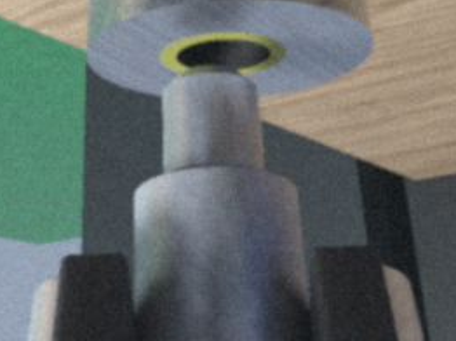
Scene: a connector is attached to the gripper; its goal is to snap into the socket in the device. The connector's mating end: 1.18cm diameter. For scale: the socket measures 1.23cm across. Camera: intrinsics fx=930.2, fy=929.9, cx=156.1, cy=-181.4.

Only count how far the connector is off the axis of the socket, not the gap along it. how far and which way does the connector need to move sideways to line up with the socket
2 mm right
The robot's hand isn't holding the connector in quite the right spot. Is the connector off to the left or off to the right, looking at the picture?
It's off to the left.
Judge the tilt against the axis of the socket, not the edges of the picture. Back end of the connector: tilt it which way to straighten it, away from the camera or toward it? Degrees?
Away from the camera, 6°
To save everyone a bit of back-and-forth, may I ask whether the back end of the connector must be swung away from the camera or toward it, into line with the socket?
Away
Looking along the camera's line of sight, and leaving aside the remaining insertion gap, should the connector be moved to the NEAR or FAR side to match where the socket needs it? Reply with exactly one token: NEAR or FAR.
FAR
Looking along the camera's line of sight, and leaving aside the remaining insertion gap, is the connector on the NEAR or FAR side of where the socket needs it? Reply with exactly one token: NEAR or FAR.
NEAR
